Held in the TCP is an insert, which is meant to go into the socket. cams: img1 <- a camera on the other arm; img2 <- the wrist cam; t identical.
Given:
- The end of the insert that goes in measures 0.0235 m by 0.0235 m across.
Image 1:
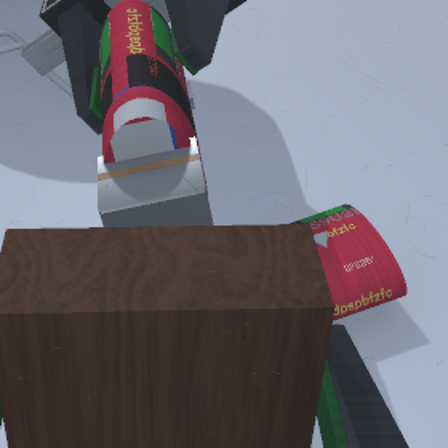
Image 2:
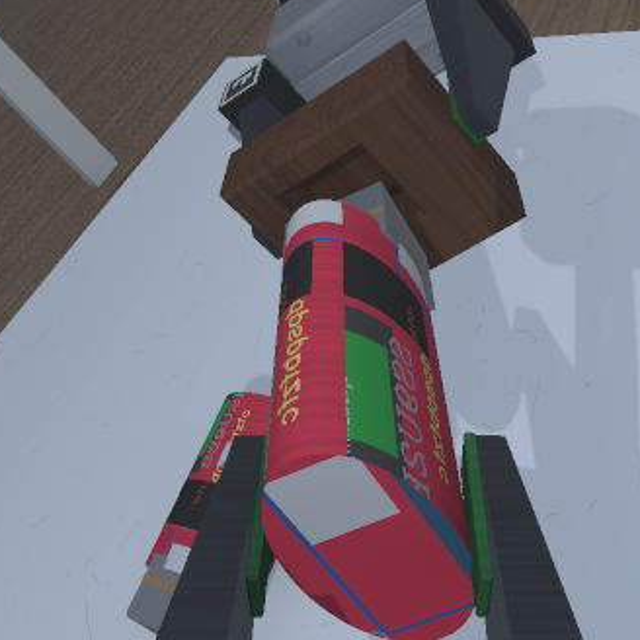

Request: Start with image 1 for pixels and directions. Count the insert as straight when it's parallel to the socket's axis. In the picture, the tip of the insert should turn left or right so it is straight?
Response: left
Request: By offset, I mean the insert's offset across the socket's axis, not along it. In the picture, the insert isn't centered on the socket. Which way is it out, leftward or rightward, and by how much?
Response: Leftward, 3.0 mm
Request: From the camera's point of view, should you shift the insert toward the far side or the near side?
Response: The far side
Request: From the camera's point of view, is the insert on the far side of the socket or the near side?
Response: The near side
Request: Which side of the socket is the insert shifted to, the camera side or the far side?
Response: The camera side, 1.3 mm.
